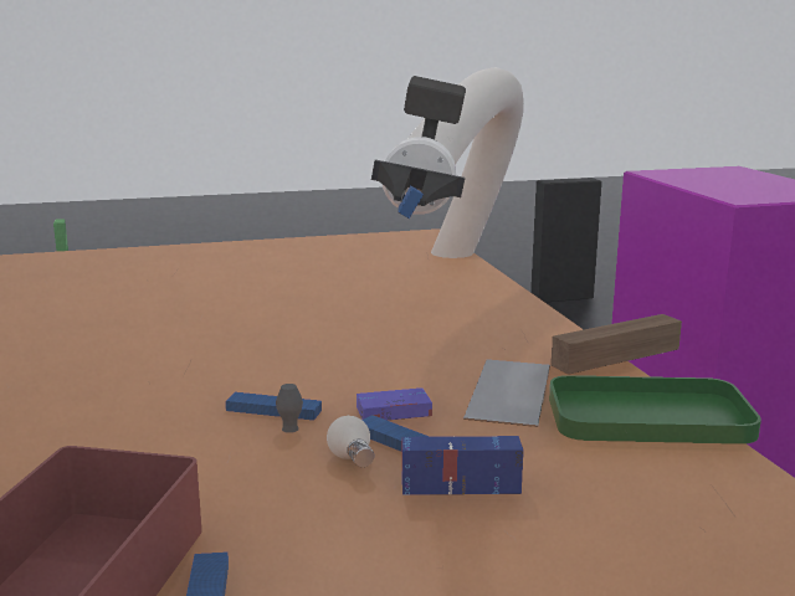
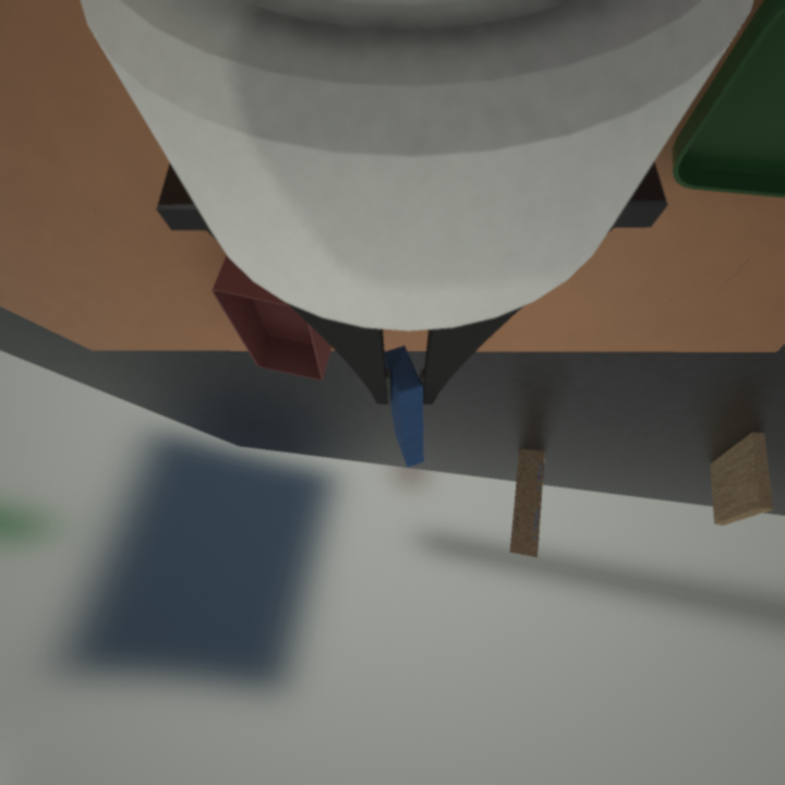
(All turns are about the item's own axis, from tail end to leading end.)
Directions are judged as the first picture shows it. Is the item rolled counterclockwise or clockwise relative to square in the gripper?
clockwise

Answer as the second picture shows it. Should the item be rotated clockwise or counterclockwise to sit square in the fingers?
clockwise

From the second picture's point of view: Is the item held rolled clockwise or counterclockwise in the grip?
counterclockwise

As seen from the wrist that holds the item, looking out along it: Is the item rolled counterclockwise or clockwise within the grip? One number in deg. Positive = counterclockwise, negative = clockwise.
19

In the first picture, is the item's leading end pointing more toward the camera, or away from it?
toward

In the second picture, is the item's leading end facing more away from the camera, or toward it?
away
